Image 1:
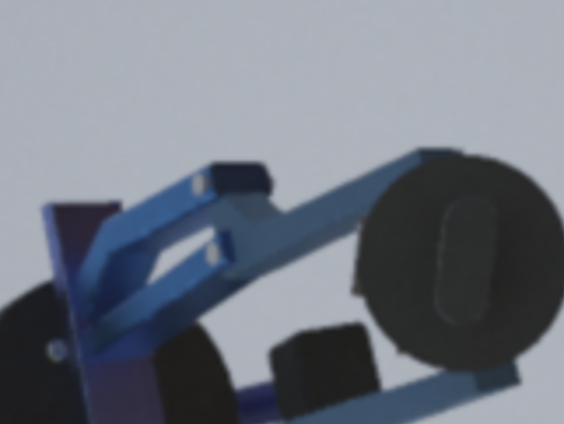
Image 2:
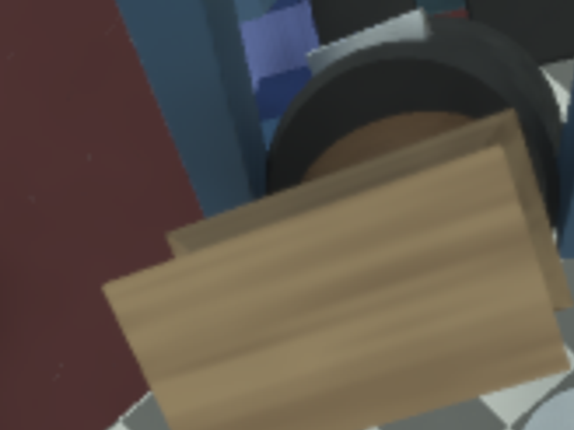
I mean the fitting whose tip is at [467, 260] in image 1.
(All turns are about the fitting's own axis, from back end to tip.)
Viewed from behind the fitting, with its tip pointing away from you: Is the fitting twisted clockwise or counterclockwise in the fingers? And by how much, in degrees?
counterclockwise, 20°

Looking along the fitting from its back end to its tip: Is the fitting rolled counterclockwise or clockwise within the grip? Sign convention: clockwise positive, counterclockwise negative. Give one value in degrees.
-20

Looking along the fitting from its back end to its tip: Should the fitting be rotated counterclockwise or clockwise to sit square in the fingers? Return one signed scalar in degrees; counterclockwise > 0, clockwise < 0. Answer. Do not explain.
-20

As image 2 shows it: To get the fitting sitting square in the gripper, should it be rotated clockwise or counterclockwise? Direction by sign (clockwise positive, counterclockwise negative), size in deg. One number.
+20
